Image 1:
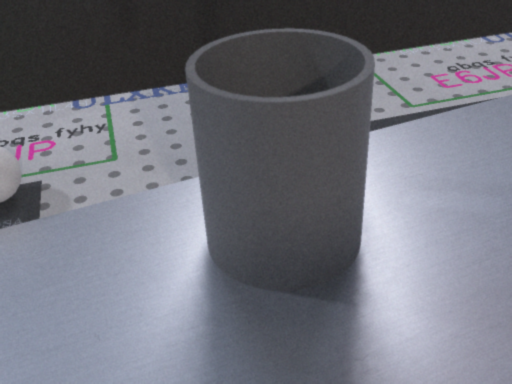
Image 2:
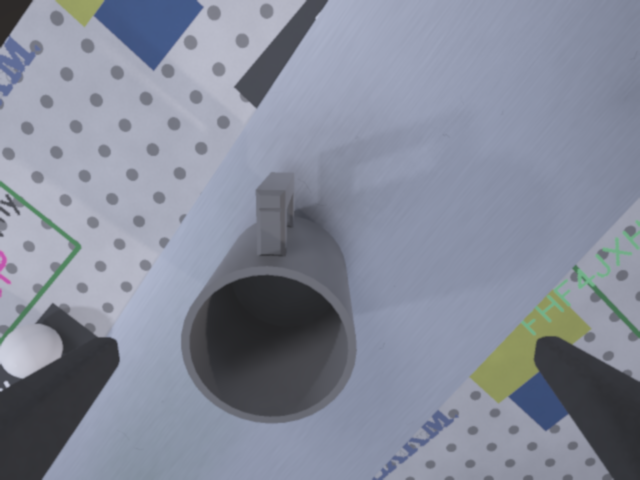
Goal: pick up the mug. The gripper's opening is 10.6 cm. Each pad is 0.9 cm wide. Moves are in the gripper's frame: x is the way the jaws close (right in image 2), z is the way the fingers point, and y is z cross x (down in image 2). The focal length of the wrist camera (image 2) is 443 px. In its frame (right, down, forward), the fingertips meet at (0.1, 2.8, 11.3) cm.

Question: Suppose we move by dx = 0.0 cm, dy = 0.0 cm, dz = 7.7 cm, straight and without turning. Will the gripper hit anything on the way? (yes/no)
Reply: no
